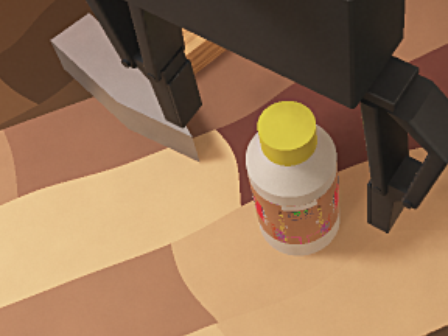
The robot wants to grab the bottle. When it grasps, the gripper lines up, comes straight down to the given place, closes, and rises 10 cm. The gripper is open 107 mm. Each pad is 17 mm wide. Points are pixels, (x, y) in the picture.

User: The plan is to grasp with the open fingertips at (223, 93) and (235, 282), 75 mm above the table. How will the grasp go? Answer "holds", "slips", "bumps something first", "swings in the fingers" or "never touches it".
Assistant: never touches it
